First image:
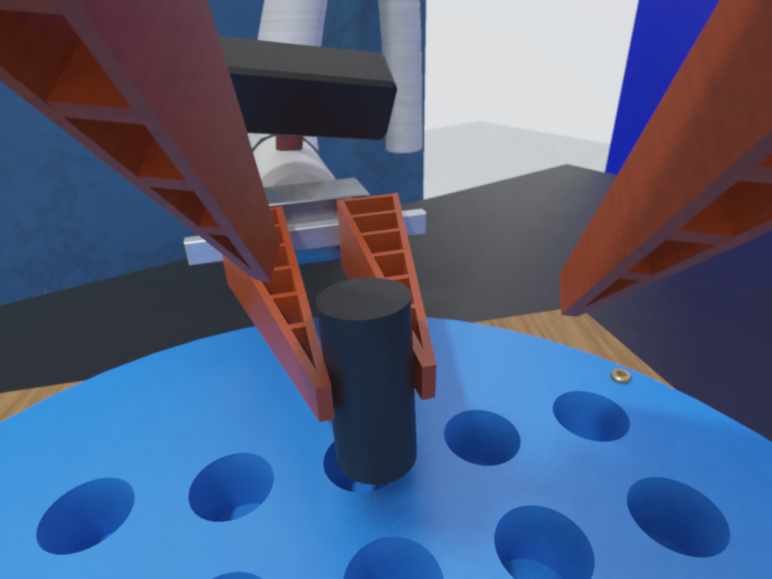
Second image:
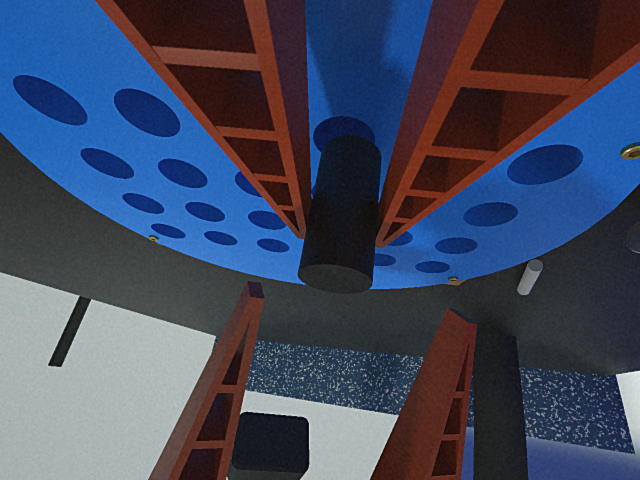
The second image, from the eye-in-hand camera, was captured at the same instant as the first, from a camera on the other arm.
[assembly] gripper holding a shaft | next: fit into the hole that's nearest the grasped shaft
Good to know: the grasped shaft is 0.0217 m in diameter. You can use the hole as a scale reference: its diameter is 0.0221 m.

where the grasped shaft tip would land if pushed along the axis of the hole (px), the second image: (352, 147)
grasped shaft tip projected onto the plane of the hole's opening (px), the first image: (377, 465)

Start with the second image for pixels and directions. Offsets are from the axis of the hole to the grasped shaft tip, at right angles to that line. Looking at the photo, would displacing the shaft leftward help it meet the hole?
Yes
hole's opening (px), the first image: (362, 459)
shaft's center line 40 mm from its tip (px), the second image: (337, 258)
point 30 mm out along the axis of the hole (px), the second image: (334, 213)

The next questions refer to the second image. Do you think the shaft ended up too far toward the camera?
No

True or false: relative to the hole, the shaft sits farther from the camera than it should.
True
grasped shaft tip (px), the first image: (376, 452)

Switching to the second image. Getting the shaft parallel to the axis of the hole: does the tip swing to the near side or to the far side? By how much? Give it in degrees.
near side, 4°
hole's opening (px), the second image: (343, 140)

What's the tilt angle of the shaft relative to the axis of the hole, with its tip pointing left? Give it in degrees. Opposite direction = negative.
-1

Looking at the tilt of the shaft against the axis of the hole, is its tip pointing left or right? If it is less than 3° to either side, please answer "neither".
neither
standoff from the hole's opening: 5 mm
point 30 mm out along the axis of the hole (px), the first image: (357, 373)
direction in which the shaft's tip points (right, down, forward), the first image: [0.06, 0.90, 0.43]
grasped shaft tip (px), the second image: (350, 158)

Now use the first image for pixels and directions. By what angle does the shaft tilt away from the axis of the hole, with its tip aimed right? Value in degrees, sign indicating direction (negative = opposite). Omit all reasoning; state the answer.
2

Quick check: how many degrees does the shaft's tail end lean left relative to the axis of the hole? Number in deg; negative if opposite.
2
